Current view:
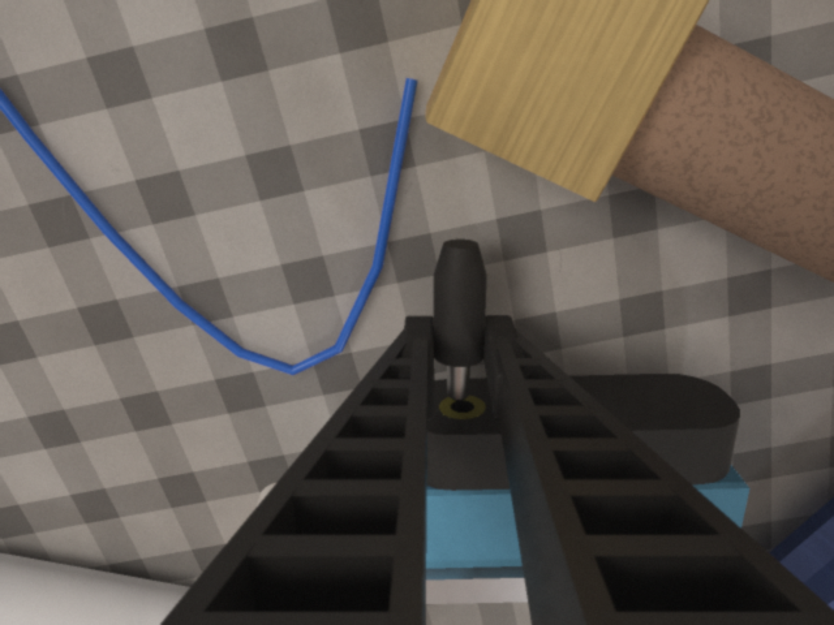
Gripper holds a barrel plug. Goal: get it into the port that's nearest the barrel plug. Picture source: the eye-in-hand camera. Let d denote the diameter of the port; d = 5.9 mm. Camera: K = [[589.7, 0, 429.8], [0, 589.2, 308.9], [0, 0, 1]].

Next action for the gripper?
Move the barrel plug 1.0 mm to the right. Then guide it straight in.
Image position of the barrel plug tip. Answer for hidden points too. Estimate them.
(458, 396)
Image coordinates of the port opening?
(462, 406)
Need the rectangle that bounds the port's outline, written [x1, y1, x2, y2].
[450, 400, 474, 413]
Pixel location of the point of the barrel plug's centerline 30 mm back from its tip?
(460, 278)
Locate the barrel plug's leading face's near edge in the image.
(458, 400)
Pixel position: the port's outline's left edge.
(450, 406)
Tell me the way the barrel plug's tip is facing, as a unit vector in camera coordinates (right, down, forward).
[0.00, 0.93, 0.37]
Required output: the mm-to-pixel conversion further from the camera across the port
2.2
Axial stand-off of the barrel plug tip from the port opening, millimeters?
2.9 mm
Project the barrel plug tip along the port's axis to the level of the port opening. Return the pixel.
(458, 407)
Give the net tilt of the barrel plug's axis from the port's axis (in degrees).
1°
